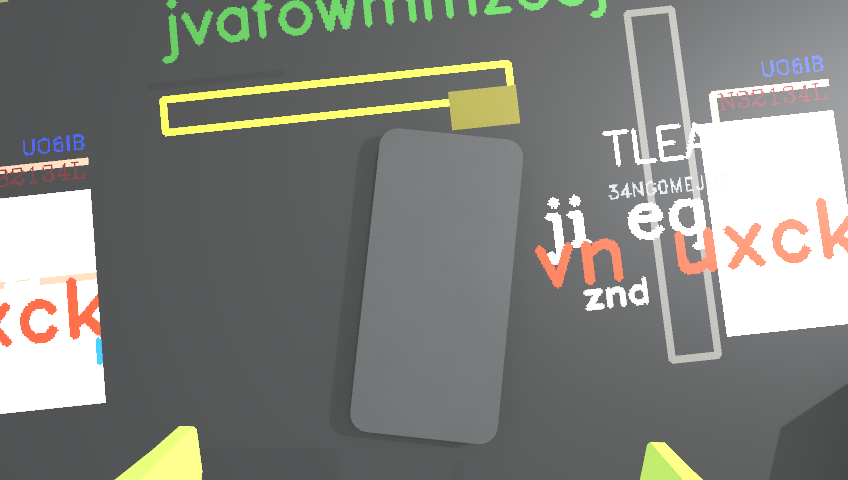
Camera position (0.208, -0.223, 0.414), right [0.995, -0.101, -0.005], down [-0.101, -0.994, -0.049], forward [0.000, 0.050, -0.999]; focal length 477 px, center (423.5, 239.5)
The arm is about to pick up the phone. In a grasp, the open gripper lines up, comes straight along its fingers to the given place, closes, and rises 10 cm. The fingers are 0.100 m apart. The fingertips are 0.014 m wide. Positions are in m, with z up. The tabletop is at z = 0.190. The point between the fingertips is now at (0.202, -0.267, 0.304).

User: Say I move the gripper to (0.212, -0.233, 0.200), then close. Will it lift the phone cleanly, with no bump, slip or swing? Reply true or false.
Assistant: false
